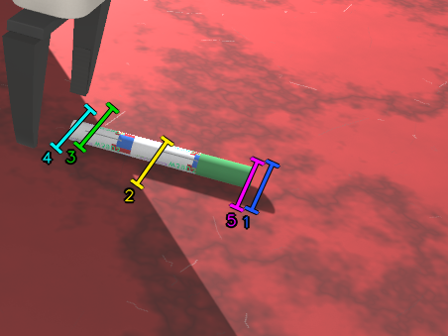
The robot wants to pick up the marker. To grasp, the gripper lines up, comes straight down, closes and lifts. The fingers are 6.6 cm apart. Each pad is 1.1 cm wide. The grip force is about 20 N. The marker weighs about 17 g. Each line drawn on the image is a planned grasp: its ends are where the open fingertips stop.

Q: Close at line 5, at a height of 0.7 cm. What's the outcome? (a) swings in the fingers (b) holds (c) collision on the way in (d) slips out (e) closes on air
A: b
